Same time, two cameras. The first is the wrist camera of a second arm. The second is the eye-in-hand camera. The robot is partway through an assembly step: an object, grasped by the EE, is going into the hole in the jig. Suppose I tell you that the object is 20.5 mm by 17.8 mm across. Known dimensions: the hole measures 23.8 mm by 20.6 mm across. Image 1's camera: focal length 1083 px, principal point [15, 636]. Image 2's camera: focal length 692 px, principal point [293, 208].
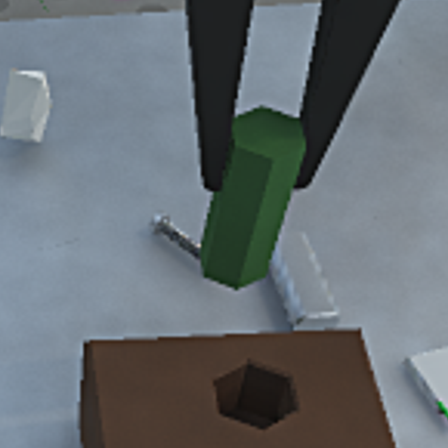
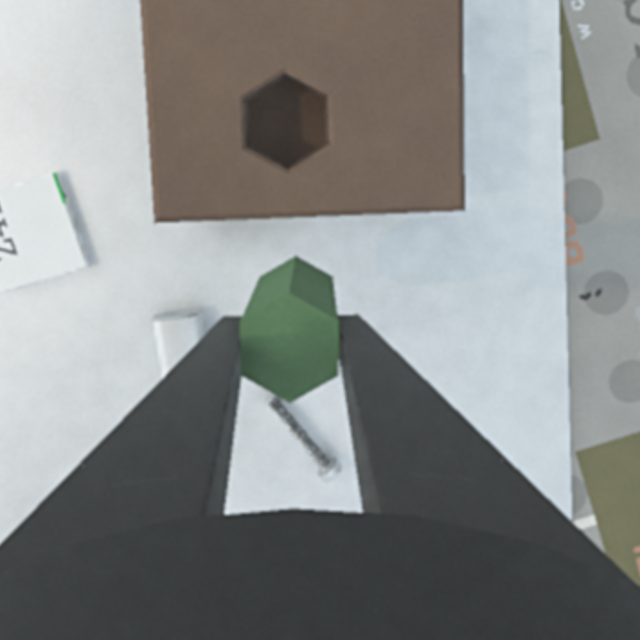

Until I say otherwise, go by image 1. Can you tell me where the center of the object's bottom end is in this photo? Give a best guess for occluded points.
[232, 263]
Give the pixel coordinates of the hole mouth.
[254, 393]
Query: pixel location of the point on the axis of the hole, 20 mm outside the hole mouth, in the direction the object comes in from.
[269, 338]
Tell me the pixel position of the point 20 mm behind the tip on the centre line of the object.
[248, 205]
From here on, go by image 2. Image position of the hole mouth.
[286, 121]
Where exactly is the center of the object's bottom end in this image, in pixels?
[296, 297]
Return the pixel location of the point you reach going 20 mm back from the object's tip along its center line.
[293, 318]
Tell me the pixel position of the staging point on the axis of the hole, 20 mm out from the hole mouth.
[286, 121]
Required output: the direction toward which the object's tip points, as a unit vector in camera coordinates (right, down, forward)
[0.03, -0.09, 1.00]
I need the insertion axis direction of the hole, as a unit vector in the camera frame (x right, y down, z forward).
[0.00, -0.12, 0.99]
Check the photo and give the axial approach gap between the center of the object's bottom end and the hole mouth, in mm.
7.2
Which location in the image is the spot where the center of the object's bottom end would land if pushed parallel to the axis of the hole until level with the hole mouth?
[296, 290]
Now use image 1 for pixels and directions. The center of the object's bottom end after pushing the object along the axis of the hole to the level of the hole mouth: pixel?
[228, 283]
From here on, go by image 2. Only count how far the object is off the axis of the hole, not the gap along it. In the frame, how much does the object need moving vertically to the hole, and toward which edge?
42.1 mm, toward the top edge
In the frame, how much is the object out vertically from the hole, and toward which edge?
42.1 mm, toward the bottom edge
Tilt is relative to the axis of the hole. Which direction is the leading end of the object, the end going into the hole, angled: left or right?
right
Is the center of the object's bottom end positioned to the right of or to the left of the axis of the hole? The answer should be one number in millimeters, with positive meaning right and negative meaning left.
2.3
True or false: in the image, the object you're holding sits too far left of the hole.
False
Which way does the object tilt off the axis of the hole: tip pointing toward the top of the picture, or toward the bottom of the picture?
down
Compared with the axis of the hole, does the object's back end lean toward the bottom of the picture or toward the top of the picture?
up
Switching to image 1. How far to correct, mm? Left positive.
-14.2 mm
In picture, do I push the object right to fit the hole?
Yes
